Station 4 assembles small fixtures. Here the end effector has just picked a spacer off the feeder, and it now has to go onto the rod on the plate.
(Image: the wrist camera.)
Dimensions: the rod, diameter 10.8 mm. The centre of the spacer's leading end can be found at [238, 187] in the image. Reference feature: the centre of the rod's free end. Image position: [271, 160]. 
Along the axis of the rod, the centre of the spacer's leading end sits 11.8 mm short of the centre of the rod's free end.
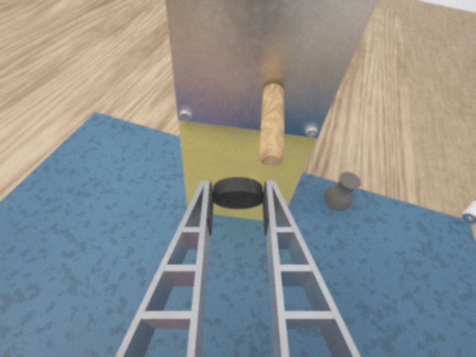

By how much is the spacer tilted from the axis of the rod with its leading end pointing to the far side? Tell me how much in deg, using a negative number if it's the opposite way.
-13
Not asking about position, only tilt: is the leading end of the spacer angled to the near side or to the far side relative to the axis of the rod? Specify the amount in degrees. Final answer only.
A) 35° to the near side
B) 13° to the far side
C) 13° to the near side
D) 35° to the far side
C
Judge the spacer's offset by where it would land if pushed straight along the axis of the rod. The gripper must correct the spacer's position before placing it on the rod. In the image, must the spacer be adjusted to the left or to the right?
To the right
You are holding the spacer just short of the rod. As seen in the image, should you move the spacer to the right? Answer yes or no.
Yes
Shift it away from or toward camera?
Toward
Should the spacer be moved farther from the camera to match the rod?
No
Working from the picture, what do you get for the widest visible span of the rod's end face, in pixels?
16 px
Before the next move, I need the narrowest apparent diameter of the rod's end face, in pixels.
11 px
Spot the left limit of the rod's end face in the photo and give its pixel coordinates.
[263, 160]
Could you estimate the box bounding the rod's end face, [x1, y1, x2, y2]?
[263, 155, 279, 166]
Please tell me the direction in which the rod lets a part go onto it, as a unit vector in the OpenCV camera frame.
[0.09, -0.78, 0.62]
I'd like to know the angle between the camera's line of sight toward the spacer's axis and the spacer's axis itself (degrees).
66°
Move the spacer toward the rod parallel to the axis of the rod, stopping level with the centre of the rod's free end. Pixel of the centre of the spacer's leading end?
[240, 165]
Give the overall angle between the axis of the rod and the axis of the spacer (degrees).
14°
